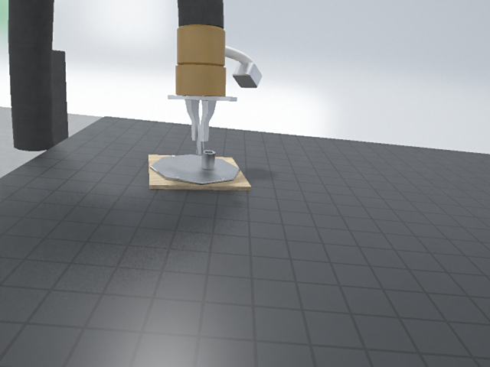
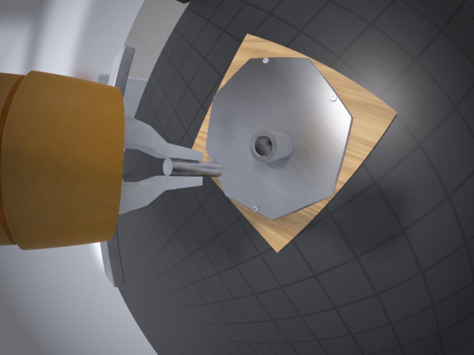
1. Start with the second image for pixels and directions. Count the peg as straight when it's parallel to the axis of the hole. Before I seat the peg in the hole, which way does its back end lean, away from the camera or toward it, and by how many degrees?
Toward the camera, by 4.5 degrees.

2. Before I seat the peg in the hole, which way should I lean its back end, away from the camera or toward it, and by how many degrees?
Away from the camera, by 4.5 degrees.

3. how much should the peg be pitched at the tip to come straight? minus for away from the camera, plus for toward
+4.5°

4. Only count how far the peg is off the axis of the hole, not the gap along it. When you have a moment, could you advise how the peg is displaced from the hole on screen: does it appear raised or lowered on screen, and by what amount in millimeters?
Lowered, 12.3 mm

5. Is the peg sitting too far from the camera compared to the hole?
Yes

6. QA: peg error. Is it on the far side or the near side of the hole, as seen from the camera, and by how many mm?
Far side, 33.1 mm

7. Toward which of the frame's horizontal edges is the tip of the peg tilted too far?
Toward the bottom edge
